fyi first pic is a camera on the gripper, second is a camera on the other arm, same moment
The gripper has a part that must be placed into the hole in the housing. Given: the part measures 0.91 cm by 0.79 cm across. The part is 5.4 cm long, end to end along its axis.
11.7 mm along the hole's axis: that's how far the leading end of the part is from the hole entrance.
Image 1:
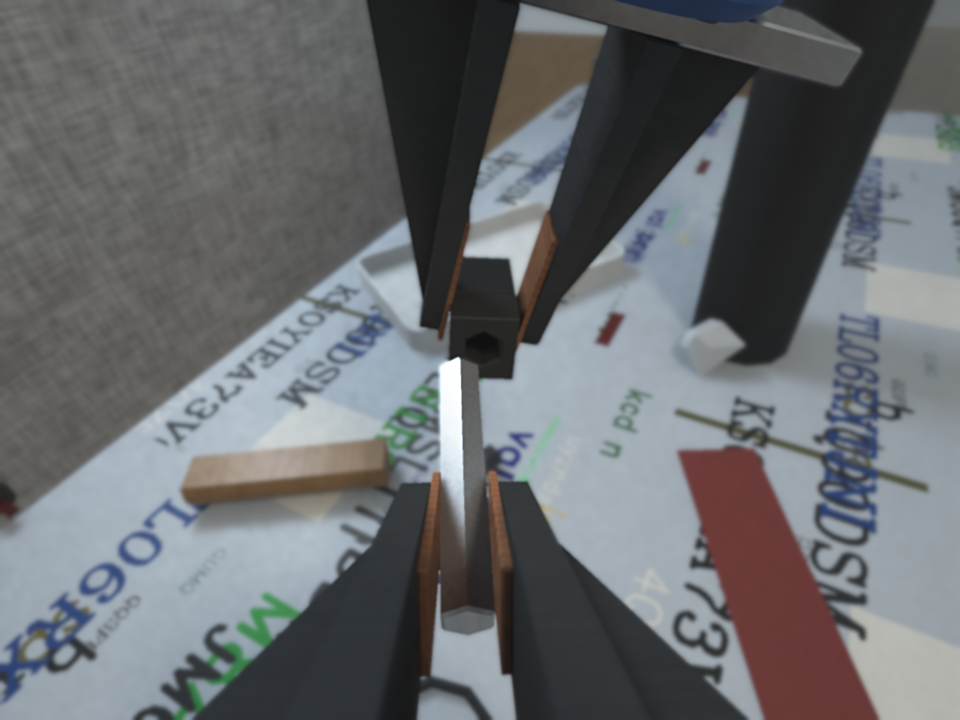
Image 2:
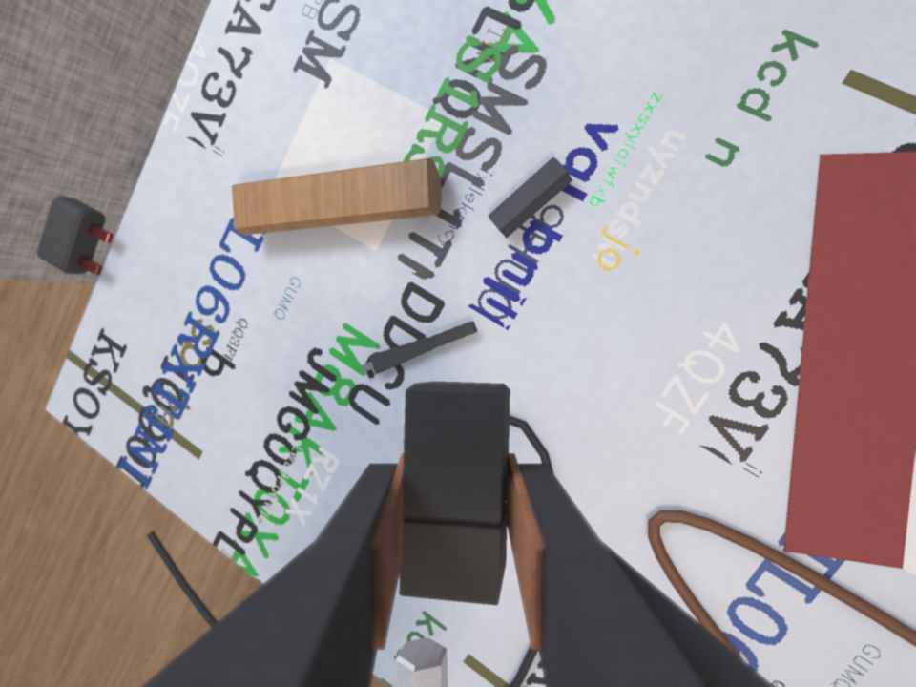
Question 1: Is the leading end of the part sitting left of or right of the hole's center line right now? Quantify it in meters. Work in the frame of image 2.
Left, 0.0058 m
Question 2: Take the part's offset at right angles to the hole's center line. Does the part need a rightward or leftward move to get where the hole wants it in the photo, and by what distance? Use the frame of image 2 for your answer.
Rightward, 5.8 mm
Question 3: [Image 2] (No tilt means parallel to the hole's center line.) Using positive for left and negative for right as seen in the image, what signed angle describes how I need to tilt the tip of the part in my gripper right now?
-3°
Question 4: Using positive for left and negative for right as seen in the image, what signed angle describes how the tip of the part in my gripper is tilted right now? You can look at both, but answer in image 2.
3°
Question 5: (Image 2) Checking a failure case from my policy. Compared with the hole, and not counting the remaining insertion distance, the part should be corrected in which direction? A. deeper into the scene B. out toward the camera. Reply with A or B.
A
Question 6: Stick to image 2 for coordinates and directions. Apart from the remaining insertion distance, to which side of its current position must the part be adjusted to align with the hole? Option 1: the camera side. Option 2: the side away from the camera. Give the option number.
2
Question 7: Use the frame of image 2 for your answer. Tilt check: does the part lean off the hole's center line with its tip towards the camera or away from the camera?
Towards
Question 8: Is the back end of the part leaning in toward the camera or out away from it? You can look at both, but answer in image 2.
away
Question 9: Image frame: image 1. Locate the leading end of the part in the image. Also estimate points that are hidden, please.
(459, 372)
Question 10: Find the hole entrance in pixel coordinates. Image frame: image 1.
(482, 350)
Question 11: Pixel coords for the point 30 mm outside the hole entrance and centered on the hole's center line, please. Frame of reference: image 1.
(487, 437)
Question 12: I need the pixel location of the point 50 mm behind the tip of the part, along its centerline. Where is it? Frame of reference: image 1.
(467, 598)
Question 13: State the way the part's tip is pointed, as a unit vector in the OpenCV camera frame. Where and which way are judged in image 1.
[-0.05, -0.66, 0.75]
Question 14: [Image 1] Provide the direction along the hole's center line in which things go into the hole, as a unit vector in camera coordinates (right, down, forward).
[-0.03, -0.57, 0.82]
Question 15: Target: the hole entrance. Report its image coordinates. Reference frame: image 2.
(456, 580)
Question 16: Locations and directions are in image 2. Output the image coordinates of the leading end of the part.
(421, 651)
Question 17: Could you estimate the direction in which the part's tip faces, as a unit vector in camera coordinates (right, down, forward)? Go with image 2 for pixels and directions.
[-0.02, -1.00, -0.06]
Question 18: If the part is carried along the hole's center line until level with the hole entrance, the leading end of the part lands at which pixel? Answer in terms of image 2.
(423, 581)
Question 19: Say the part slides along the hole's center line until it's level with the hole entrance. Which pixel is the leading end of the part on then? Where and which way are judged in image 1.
(459, 342)
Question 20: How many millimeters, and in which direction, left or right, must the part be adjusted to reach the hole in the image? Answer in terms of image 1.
5.3 mm, right
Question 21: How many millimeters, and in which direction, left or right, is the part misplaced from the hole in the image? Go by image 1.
5.3 mm, left
